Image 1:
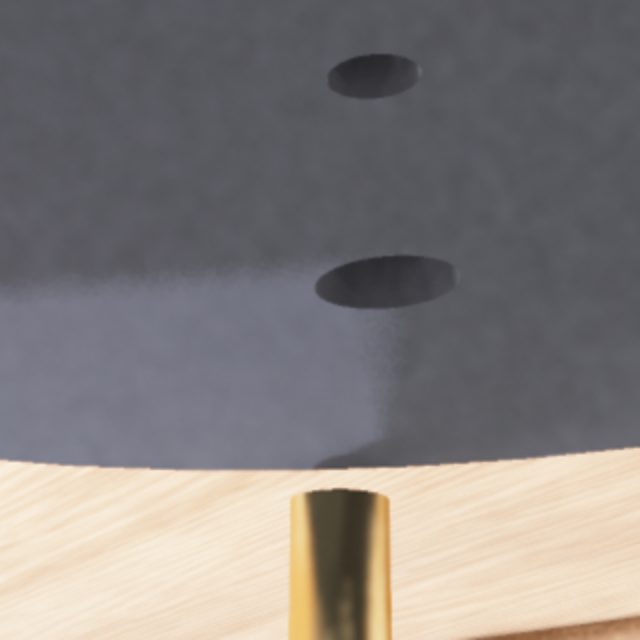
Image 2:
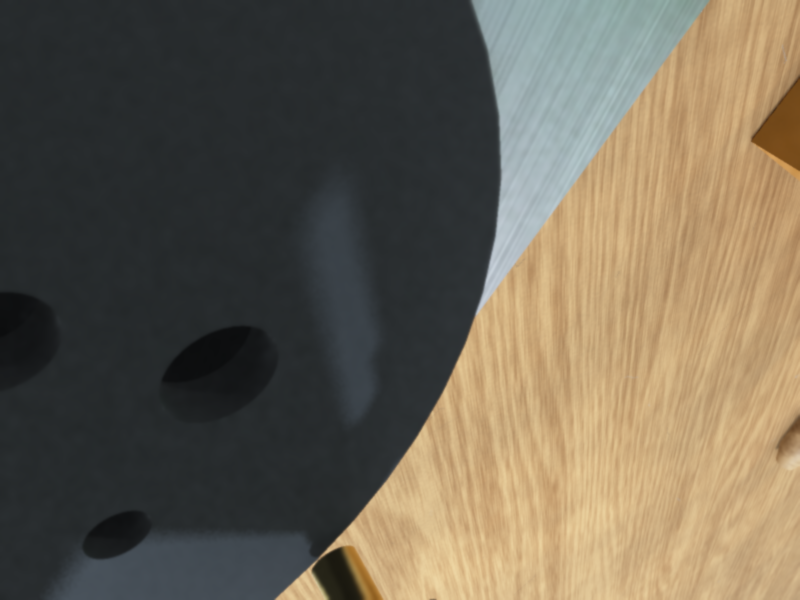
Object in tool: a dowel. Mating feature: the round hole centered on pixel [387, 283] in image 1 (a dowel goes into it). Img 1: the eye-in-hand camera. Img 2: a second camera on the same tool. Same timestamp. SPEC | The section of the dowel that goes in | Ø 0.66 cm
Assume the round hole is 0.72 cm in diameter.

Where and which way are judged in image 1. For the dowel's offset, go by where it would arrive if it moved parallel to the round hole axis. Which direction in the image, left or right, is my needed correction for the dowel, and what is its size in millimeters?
Right, 4 mm

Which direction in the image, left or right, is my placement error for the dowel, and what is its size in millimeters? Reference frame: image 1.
Left, 4 mm

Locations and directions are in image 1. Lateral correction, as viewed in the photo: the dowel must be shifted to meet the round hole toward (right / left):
Right

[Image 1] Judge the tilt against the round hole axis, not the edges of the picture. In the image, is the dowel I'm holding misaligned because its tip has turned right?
Yes

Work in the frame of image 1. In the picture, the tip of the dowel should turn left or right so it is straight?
left

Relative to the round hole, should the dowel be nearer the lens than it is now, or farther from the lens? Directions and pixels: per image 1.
Nearer
